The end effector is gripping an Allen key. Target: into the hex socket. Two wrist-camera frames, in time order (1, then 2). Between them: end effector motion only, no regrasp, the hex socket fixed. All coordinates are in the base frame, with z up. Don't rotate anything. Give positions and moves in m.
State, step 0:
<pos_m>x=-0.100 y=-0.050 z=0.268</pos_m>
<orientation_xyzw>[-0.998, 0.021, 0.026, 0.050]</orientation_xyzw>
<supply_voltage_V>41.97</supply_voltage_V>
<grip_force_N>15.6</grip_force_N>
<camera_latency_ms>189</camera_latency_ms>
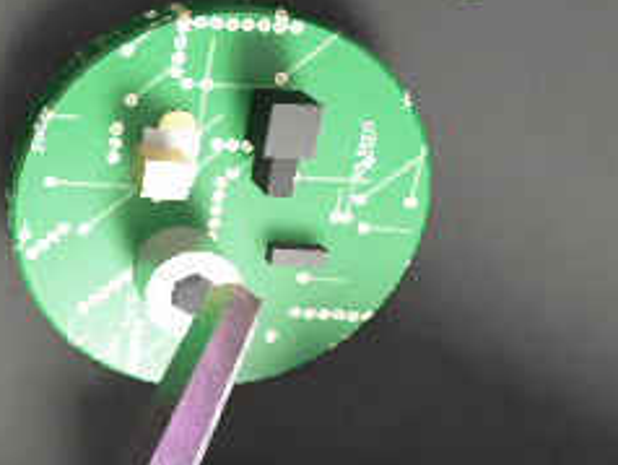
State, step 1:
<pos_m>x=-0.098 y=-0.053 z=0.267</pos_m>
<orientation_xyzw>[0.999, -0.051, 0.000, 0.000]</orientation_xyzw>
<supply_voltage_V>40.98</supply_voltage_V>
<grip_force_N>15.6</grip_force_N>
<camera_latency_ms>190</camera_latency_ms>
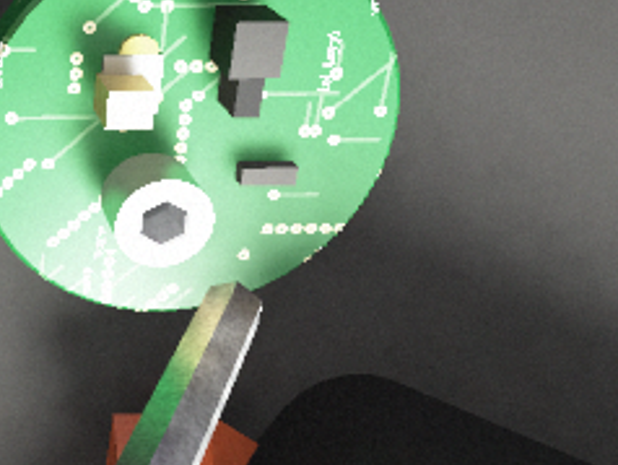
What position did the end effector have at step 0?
x=-0.100 y=-0.050 z=0.268

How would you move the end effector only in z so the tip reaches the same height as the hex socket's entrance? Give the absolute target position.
x=-0.098 y=-0.053 z=0.241
